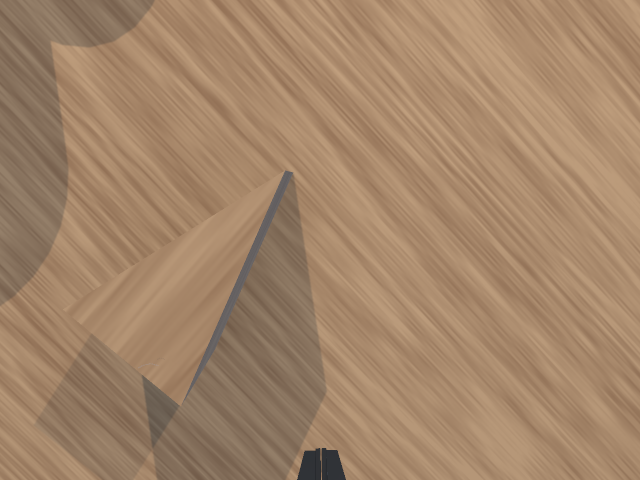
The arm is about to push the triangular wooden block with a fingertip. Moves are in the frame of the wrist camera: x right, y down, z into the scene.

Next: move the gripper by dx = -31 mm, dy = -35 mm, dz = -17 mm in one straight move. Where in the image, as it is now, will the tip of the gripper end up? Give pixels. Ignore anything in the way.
[174, 341]

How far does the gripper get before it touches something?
About 34 mm

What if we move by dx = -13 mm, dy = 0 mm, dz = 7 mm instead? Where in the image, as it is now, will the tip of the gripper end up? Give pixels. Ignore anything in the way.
[270, 460]

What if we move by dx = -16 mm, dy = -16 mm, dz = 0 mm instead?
[256, 406]
